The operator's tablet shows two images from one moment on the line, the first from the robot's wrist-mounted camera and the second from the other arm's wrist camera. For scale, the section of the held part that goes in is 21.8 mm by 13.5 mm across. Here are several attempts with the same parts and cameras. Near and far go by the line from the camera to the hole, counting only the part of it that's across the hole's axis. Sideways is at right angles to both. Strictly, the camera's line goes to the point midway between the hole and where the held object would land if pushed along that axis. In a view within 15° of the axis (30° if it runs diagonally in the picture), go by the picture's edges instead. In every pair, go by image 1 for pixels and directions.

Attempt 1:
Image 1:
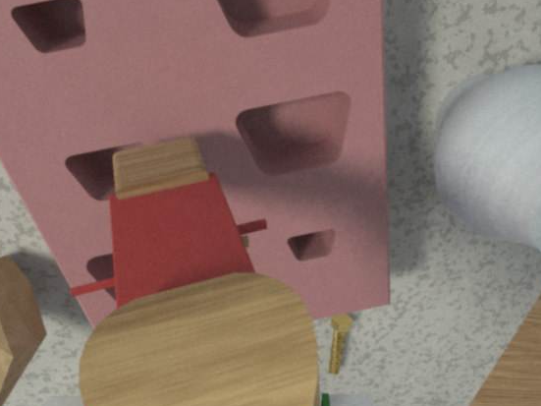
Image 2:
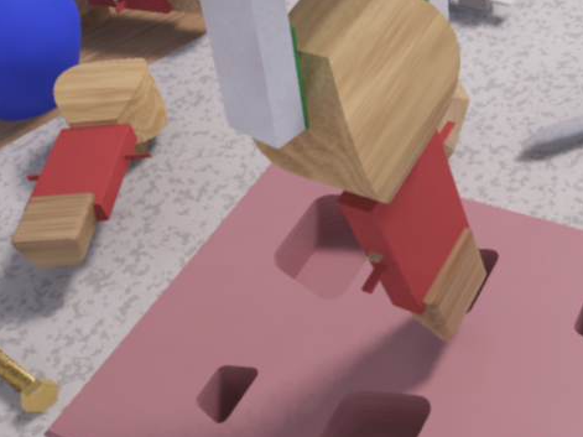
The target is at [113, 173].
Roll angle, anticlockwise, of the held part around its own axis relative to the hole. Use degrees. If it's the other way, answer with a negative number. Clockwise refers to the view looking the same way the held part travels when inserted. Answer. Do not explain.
-4
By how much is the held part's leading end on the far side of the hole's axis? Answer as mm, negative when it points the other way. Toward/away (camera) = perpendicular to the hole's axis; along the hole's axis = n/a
-12
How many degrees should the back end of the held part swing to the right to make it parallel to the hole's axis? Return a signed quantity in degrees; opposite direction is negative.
-9
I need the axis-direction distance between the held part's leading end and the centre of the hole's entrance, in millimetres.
11

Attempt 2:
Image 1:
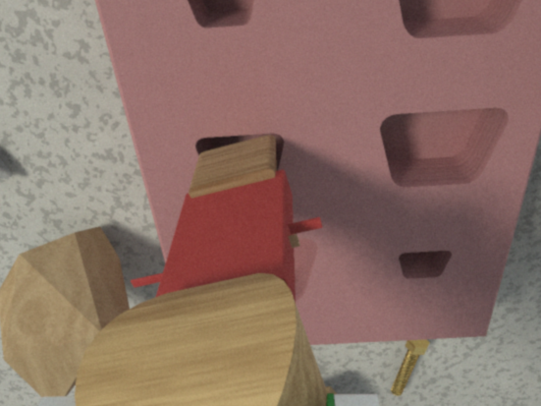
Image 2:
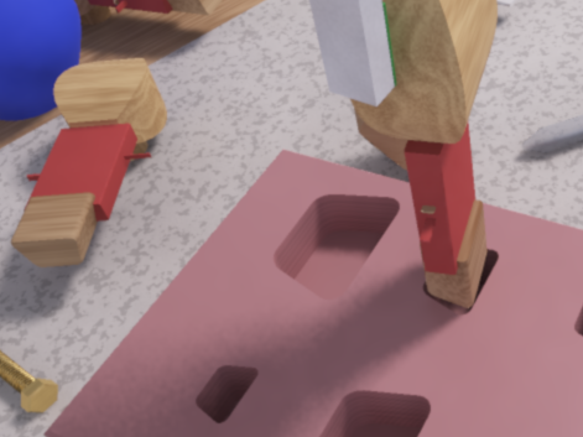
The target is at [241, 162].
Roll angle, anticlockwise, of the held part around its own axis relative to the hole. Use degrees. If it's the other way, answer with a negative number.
12
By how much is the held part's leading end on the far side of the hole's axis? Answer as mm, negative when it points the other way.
0
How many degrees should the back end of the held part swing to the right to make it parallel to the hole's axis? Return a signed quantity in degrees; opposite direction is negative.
0
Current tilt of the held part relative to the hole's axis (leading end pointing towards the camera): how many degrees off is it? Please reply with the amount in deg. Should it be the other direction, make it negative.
0
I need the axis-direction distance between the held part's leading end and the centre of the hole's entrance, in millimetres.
0

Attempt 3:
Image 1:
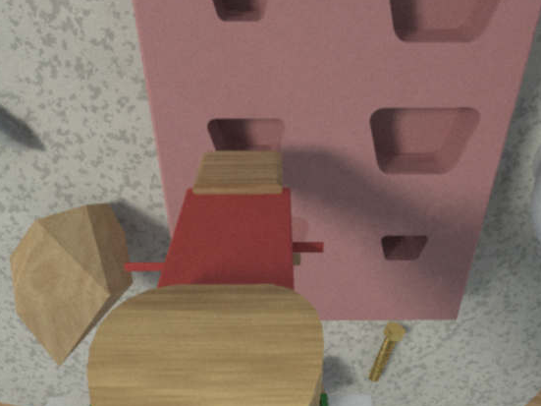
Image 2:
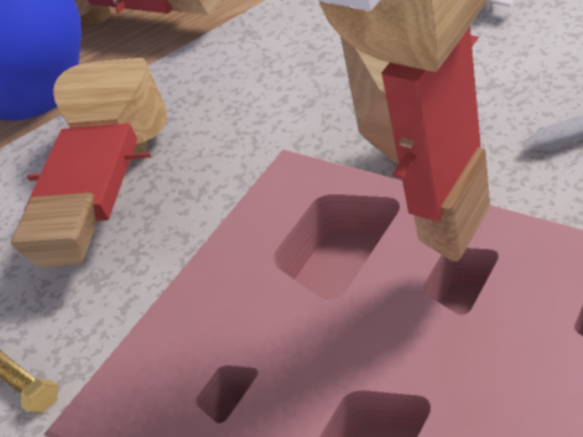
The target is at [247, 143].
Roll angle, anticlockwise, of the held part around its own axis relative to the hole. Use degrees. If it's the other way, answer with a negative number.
0
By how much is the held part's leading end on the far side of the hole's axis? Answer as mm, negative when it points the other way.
0
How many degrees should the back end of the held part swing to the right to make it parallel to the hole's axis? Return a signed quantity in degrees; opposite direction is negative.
0
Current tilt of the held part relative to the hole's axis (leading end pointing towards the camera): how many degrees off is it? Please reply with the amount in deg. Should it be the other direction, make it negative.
0
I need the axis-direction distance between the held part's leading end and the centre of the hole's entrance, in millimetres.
20

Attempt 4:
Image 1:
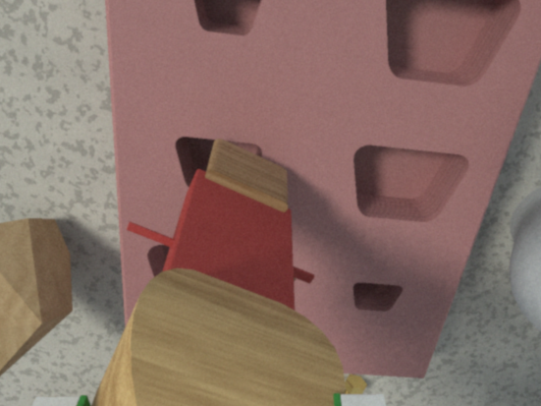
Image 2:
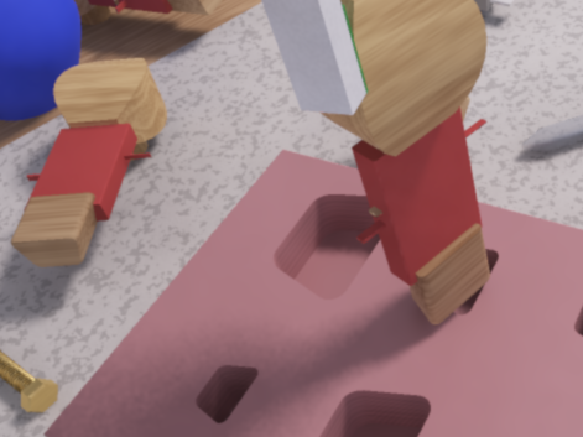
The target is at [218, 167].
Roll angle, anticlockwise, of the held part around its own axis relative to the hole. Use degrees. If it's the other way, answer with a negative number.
-20
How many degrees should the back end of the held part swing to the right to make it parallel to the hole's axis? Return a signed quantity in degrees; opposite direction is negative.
0
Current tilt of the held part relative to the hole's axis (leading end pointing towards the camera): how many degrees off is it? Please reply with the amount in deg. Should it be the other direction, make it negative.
4
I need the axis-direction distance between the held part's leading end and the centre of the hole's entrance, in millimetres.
2
